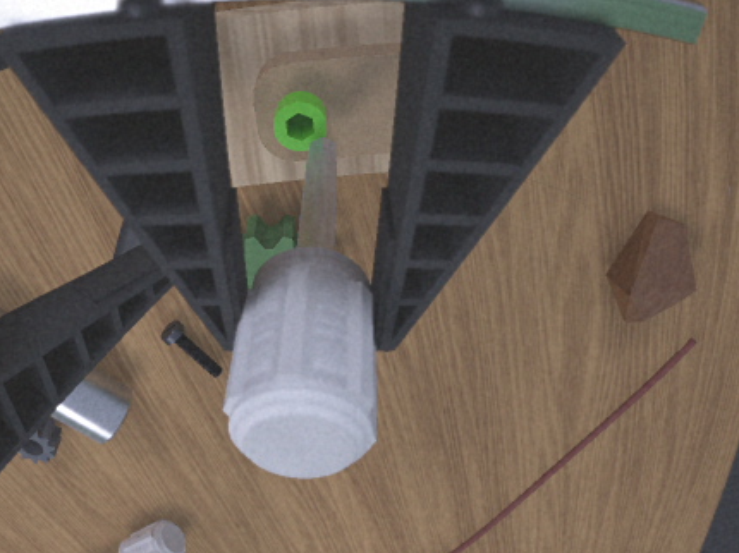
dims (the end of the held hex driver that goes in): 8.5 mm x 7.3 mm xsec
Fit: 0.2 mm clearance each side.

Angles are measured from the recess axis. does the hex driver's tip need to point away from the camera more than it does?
yes
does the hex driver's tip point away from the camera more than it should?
no
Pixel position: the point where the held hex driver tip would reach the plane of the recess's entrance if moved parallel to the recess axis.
[322, 144]
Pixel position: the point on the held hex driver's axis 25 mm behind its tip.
[319, 195]
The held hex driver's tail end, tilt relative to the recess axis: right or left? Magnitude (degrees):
3.2 degrees left
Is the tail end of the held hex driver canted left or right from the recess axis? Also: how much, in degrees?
3.2 degrees left
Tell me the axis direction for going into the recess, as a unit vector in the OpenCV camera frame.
[0.00, -0.69, 0.72]
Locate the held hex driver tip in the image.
[323, 148]
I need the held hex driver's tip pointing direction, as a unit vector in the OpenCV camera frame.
[0.06, -0.78, 0.62]
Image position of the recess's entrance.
[300, 127]
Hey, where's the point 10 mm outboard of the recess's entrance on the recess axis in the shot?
[299, 139]
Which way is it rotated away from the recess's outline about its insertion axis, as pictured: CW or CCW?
CW
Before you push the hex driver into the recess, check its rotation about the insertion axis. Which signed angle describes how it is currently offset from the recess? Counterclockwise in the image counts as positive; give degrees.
-6.4°
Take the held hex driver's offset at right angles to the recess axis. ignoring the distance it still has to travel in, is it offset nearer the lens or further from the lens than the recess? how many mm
further from the lens, 5.6 mm
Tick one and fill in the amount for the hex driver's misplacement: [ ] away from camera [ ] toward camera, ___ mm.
Away from camera, 5.6 mm
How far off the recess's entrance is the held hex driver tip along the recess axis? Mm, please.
2.8 mm
